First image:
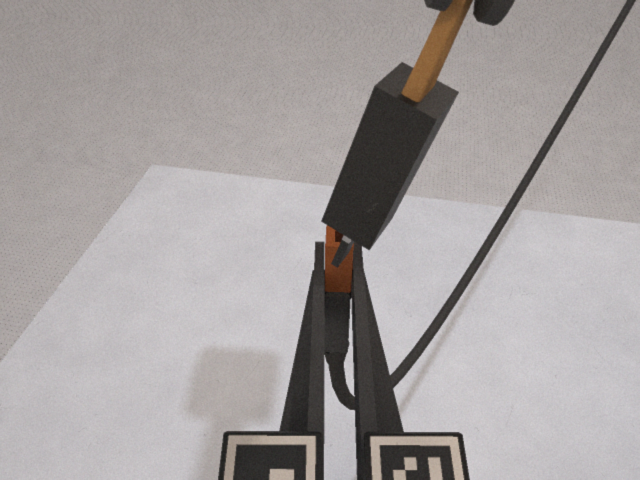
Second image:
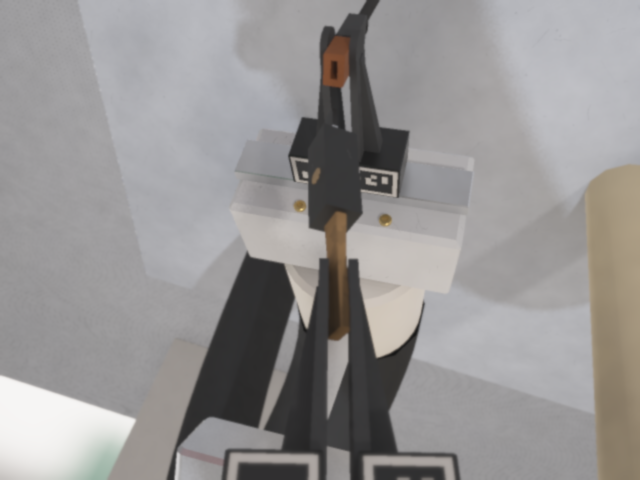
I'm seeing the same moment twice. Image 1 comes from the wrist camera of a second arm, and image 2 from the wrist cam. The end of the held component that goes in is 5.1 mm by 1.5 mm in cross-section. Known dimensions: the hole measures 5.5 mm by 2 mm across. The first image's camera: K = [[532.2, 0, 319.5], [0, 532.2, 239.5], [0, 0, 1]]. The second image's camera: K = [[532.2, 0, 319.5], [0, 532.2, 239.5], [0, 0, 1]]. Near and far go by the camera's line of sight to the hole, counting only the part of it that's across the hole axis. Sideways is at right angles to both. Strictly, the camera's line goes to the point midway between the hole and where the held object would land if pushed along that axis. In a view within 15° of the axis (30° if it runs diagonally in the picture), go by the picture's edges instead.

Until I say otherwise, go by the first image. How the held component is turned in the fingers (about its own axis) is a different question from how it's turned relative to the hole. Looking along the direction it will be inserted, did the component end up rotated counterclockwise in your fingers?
No
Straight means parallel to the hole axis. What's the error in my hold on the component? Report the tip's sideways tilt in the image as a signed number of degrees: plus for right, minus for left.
-16°
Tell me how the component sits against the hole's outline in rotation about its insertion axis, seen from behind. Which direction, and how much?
Clockwise, 25 degrees
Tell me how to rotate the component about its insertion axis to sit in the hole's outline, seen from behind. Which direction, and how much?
Counterclockwise, 25 degrees
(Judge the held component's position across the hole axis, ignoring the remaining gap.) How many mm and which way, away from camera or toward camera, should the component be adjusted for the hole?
12.6 mm away from the camera.
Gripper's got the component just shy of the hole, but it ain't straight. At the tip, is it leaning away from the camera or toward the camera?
Away
